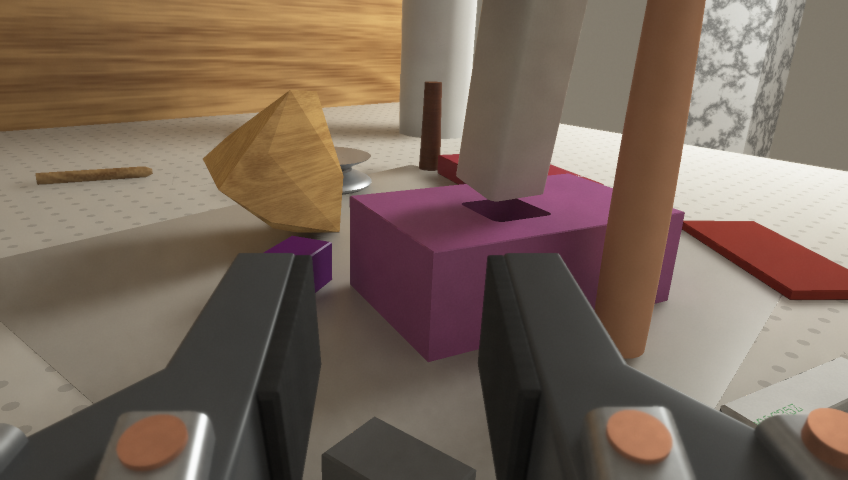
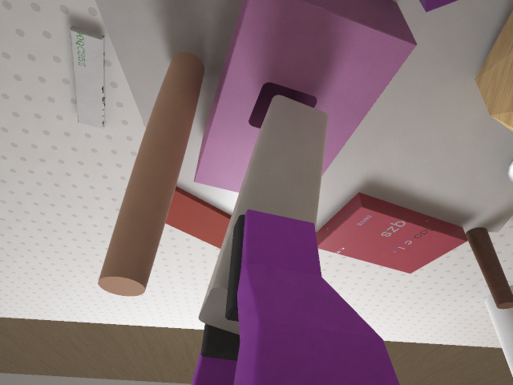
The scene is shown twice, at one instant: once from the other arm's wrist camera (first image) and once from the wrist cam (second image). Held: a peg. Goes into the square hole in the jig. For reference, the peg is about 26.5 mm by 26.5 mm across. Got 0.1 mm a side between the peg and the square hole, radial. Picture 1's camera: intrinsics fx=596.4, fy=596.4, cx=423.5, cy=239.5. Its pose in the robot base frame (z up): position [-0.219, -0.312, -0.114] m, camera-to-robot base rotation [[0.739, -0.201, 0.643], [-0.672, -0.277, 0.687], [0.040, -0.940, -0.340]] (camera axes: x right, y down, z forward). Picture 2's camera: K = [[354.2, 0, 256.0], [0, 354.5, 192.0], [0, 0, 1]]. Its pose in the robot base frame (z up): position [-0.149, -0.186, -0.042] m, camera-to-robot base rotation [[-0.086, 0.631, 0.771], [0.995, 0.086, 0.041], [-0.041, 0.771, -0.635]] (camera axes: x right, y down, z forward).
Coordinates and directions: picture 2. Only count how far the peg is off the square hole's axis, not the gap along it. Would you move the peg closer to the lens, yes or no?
Yes
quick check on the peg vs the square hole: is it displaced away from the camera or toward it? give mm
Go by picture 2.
away from the camera, 2 mm
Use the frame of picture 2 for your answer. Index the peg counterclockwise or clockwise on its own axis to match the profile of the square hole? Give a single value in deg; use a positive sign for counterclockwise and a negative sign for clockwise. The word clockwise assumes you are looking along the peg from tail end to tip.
-2
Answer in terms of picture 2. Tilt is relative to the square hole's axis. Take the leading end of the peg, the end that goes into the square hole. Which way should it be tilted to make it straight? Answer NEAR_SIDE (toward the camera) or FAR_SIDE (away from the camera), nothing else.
NEAR_SIDE
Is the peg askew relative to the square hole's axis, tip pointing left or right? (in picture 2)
Right
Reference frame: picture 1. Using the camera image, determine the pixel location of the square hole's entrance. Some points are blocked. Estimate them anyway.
(505, 208)
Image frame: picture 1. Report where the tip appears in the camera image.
(499, 183)
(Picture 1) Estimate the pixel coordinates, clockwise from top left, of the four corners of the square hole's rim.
(458, 203), (512, 196), (554, 214), (497, 222)
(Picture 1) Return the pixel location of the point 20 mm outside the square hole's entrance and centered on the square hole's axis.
(509, 158)
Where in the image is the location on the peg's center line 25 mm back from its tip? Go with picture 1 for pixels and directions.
(511, 122)
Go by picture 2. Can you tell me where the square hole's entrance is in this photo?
(281, 111)
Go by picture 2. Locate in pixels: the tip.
(292, 126)
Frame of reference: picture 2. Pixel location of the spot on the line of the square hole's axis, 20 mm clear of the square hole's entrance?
(281, 140)
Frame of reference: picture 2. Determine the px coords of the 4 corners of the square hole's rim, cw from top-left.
(264, 80), (319, 97), (296, 139), (246, 124)
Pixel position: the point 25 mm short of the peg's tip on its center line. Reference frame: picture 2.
(283, 161)
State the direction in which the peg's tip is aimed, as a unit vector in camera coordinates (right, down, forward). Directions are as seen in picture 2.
[0.20, -0.71, 0.67]
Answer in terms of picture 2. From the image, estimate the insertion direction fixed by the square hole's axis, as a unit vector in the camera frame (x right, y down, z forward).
[0.04, -0.77, 0.64]
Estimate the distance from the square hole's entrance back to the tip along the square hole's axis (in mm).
9
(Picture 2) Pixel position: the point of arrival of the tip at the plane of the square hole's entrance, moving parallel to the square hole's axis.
(291, 114)
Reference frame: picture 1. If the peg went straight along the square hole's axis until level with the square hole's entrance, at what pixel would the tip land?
(497, 205)
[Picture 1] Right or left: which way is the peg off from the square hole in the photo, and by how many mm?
Left, 3 mm
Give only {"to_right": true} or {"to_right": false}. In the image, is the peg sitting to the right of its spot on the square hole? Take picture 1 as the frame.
{"to_right": false}
